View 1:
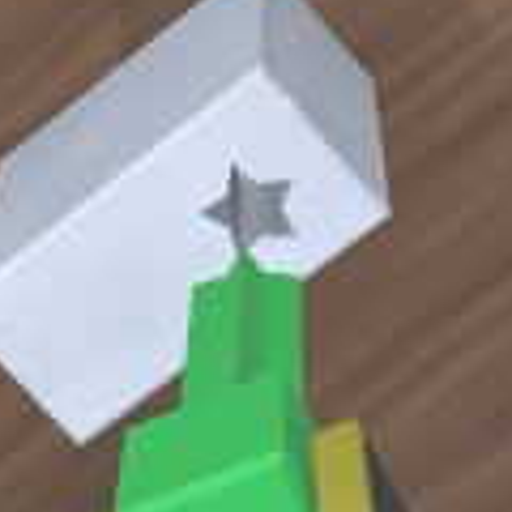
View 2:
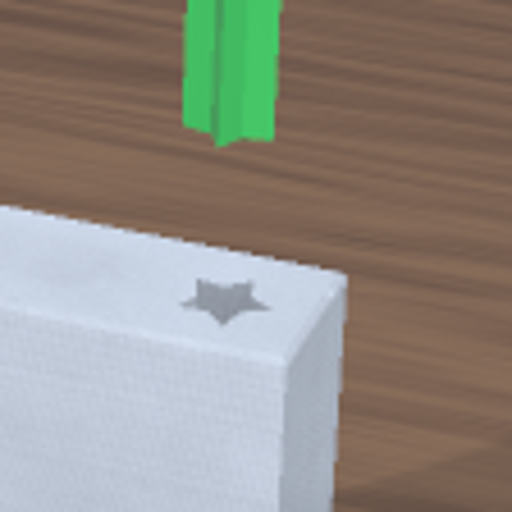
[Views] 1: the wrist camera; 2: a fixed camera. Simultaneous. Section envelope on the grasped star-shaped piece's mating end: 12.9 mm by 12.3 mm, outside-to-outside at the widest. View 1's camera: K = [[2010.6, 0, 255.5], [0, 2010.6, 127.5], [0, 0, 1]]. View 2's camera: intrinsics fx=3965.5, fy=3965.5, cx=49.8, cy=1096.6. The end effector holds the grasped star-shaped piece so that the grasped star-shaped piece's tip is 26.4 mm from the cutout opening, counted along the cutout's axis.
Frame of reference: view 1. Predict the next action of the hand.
Roll the grasped star-shaped piece 15° counterclockwise, as seen from its tail end. Then slide it straight in.

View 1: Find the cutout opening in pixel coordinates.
(251, 210)

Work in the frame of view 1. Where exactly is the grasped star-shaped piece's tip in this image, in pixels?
(248, 295)

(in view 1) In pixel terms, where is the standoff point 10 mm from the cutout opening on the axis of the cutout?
(251, 240)

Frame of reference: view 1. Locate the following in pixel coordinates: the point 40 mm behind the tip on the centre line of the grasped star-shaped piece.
(241, 462)

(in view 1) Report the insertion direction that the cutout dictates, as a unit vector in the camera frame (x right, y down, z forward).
[0.01, -0.35, 0.94]

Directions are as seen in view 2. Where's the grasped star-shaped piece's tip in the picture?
(231, 128)

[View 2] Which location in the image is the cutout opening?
(224, 300)

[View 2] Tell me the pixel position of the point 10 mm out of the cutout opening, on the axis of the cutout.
(226, 236)

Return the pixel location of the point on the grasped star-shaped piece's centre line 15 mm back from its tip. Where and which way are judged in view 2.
(236, 26)

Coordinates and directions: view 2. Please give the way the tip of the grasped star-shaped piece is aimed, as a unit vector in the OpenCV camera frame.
[-0.01, 0.76, 0.65]

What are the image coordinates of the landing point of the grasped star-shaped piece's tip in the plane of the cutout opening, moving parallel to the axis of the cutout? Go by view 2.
(224, 299)

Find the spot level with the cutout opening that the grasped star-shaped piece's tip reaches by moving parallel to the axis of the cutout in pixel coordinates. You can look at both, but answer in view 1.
(251, 209)
